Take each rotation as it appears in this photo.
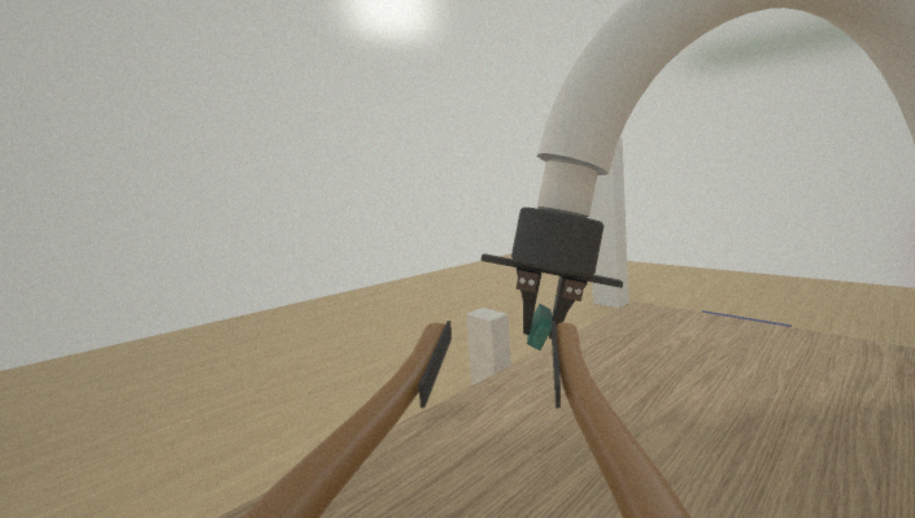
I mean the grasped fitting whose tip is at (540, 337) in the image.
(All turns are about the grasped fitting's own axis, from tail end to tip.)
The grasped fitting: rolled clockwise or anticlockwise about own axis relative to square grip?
Clockwise
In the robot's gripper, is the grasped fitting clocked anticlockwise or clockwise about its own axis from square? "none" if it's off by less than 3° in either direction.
Clockwise
